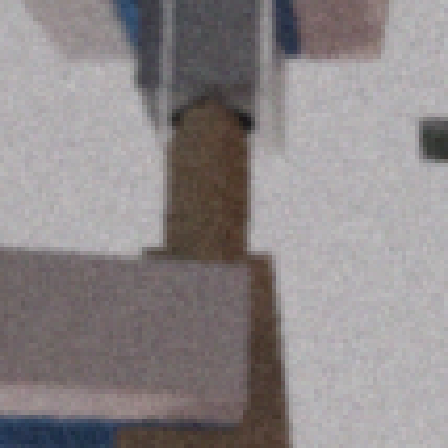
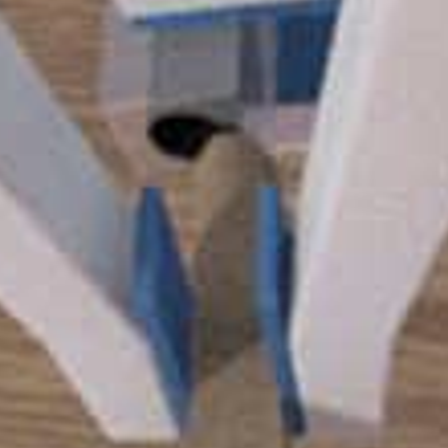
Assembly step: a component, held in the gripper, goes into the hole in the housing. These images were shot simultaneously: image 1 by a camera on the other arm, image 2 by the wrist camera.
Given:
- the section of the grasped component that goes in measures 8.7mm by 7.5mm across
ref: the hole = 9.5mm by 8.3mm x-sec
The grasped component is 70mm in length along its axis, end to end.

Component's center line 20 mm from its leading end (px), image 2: [237, 324]
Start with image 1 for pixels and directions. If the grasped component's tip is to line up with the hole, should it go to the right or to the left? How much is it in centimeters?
0.0 cm
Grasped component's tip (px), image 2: [229, 145]
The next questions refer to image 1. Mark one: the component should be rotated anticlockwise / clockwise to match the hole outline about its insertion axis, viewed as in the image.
anticlockwise
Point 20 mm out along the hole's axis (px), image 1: [204, 329]
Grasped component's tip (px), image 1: [209, 115]
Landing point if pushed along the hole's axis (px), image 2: [229, 134]
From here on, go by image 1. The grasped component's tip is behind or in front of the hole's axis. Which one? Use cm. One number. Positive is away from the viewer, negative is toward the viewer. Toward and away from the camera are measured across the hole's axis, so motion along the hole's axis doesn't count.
-0.4
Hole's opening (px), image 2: [187, 137]
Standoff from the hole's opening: 0.1 cm
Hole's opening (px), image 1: [212, 123]
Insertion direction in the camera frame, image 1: [0.00, -0.96, 0.28]
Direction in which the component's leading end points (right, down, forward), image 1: [-0.02, -0.94, 0.35]
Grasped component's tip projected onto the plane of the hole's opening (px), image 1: [210, 102]
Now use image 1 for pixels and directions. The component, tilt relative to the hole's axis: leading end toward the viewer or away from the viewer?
Away
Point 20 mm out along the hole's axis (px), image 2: [179, 314]
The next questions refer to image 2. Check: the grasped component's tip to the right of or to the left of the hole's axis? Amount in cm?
0.4 cm right
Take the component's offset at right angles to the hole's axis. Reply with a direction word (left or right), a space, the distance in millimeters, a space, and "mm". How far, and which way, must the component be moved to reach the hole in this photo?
left 4 mm
